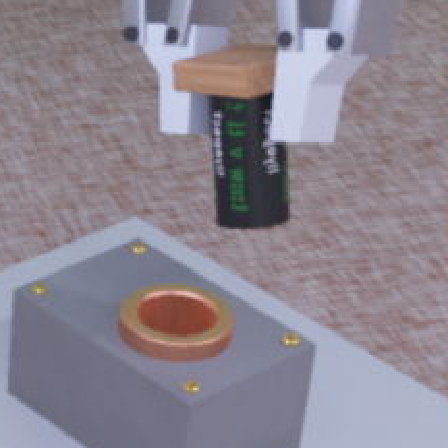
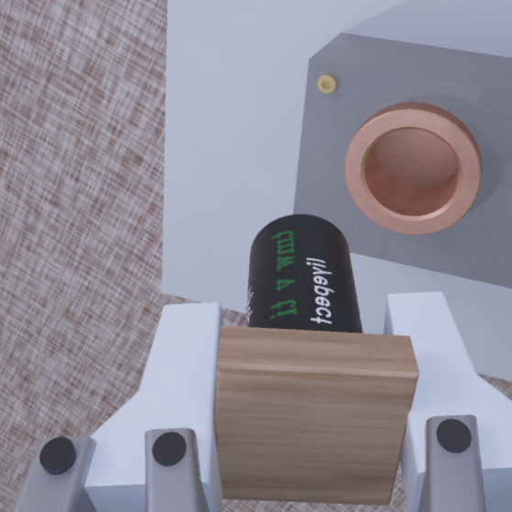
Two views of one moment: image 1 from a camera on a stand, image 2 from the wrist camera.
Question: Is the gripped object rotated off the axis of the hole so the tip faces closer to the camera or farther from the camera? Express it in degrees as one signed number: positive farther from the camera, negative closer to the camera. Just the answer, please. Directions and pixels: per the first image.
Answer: -15

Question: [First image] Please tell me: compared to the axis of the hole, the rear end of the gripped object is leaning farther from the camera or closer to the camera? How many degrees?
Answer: farther, 15°

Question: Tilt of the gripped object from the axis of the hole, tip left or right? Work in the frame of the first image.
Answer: right

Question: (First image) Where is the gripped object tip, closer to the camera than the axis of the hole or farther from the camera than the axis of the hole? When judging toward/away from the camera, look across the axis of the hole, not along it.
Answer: closer

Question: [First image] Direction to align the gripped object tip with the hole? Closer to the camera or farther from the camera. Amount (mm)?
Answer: farther, 6.1 mm

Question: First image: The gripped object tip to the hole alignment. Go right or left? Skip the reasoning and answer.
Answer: left
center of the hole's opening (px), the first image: (177, 313)
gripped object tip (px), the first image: (253, 220)
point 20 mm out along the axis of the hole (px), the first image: (184, 254)
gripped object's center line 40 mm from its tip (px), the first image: (246, 77)
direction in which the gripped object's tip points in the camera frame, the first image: [0.11, 0.92, 0.37]
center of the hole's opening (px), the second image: (410, 174)
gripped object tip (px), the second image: (299, 256)
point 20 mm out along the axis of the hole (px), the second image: (400, 208)
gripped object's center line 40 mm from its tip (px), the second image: (307, 407)
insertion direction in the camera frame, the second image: [0.28, -0.34, 0.90]
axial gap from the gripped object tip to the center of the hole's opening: 37.1 mm
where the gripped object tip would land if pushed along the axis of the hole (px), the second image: (337, 187)
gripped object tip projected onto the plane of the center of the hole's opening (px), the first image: (237, 331)

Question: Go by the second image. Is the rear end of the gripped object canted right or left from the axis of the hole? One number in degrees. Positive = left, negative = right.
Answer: -18

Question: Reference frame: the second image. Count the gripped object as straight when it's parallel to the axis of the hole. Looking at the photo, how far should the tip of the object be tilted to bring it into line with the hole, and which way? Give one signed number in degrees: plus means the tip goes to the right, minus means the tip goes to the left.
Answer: 18°
